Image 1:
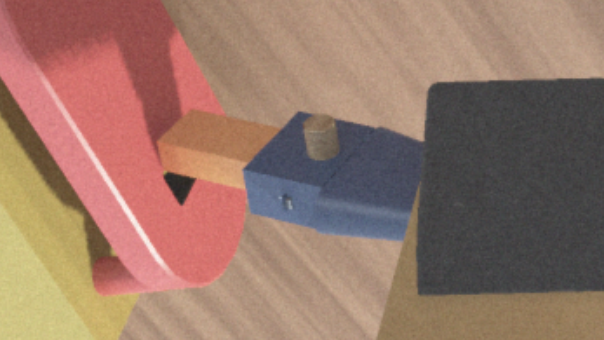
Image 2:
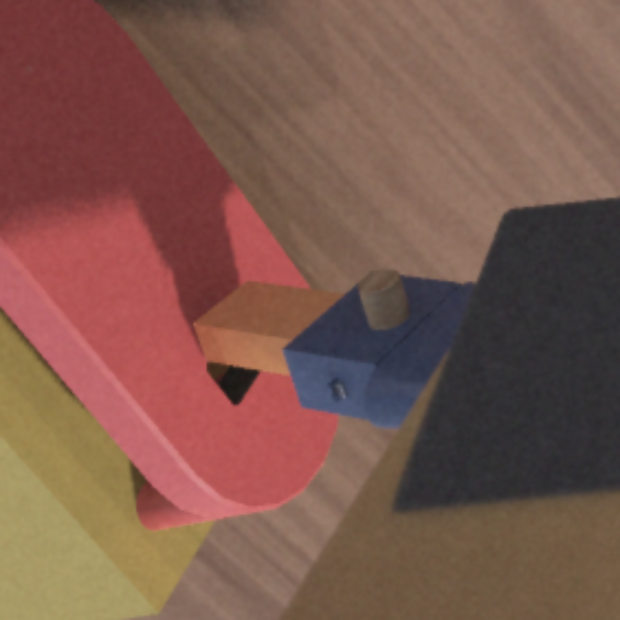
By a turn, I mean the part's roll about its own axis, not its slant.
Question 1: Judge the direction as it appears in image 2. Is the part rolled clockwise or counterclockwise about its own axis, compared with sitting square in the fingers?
Counterclockwise

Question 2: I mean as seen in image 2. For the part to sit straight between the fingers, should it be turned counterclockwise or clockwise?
Clockwise

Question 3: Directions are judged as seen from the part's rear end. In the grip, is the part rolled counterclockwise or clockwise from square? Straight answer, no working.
Counterclockwise

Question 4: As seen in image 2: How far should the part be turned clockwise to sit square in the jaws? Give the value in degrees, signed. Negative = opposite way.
+6
